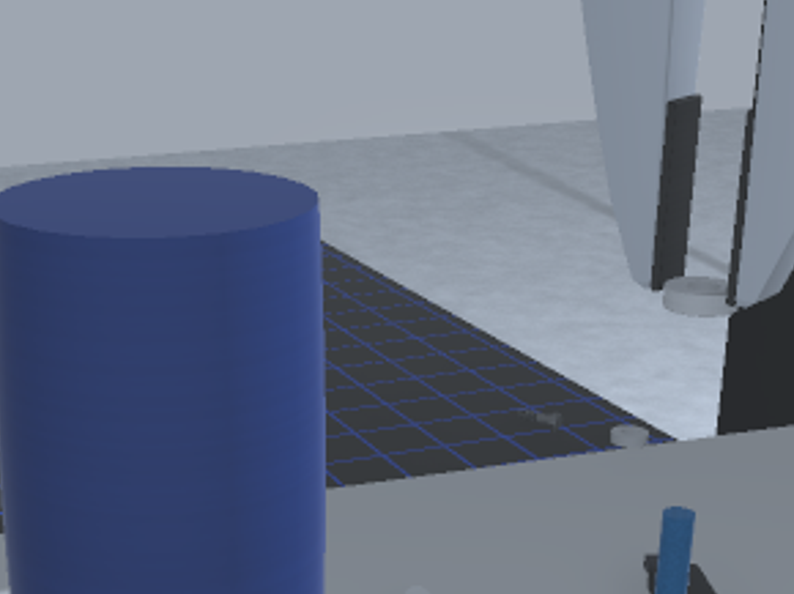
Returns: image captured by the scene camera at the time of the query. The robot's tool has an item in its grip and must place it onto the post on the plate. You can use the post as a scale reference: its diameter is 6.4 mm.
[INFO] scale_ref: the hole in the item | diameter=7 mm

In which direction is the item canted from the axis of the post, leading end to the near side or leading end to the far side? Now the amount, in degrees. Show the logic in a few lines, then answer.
If it were straight, the item would be seen about 75° from end-on
It's seen about 75° from end-on
Its top leans 75 - 75 = 0°
So: 0°
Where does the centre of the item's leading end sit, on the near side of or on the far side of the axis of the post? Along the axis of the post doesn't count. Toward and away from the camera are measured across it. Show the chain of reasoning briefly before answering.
Leading end at [699, 307], post at [679, 512]
Gap along the axis ≈ 40.8 mm
Pushed straight on, it lands at [679, 501]
Its miss has a component of 11.5 px to the far side
Scale that way ≈ 1.89 px/mm
Offset = 11.5 / 1.89 = 6.1 mm
So: Far side
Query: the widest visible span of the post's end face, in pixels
33 px
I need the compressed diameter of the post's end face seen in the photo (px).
12 px
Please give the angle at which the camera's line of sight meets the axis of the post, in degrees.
67°
